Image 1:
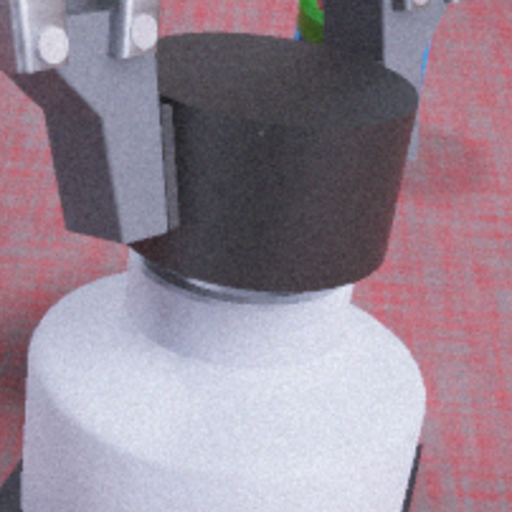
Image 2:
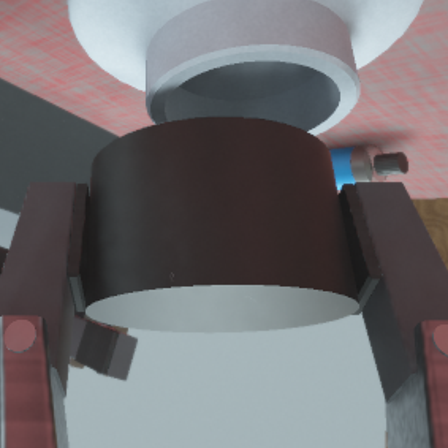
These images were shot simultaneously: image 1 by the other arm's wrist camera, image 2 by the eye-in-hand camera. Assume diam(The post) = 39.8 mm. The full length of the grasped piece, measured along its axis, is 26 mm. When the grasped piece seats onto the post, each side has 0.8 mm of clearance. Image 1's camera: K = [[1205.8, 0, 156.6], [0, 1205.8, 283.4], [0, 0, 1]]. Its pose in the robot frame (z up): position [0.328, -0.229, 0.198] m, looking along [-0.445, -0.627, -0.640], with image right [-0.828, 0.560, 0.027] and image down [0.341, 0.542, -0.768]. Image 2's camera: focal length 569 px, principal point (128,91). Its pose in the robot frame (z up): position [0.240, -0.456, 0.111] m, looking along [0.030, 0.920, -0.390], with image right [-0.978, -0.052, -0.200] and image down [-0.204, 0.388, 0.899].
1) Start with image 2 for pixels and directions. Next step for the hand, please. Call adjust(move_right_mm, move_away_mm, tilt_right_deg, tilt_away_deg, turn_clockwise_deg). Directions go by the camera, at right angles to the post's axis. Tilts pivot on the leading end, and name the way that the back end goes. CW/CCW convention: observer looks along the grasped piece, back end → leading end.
adjust(8.9, -6.2, -1, 0, 0)
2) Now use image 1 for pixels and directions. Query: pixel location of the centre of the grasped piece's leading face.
(248,228)
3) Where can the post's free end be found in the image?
(242,252)
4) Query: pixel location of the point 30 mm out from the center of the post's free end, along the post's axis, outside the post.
(266,89)
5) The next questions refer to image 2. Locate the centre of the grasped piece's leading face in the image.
(208,170)
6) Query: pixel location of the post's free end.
(250,108)
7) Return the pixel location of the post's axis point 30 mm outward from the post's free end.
(267,269)
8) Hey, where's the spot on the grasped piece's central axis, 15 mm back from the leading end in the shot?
(213,248)
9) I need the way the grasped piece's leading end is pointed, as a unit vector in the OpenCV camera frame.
[0.01, -0.86, 0.51]
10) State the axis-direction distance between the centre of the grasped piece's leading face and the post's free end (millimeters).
9.6
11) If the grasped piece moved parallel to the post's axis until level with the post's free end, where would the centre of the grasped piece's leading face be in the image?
(205,126)
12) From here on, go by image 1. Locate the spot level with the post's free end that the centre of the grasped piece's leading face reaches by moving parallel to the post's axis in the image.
(240,280)
